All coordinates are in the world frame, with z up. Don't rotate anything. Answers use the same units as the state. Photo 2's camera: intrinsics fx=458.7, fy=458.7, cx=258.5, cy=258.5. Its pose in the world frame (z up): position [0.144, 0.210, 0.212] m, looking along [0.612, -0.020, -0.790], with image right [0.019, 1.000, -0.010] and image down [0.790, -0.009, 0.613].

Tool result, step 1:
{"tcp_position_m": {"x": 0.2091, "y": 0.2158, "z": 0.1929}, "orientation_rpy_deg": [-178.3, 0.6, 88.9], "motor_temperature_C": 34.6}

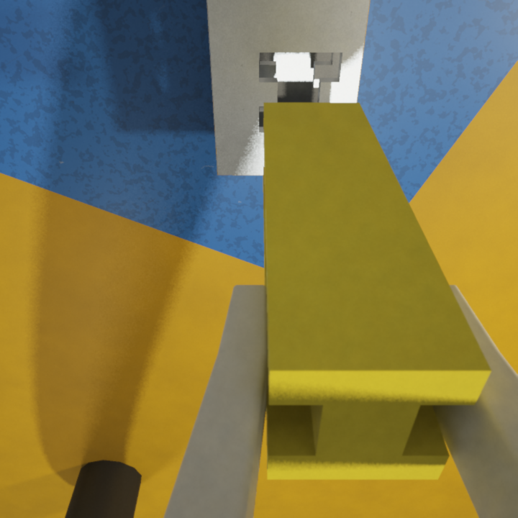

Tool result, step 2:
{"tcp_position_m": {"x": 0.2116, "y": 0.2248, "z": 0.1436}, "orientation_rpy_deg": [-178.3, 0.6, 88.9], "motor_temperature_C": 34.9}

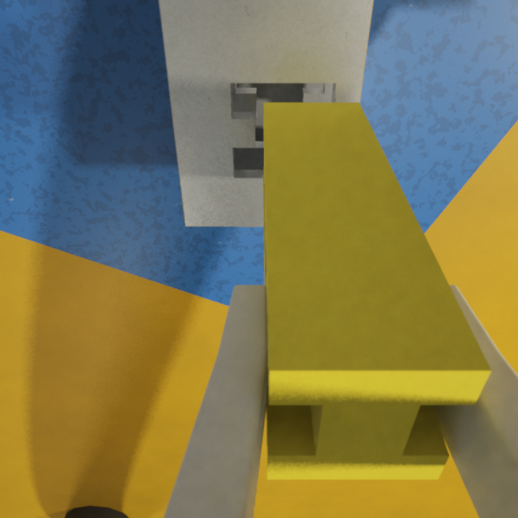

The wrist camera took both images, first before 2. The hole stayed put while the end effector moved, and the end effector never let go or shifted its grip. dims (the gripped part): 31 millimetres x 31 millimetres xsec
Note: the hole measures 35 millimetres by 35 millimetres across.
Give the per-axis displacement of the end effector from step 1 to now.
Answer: {"x": 0.0025, "y": 0.0090, "z": -0.0493}
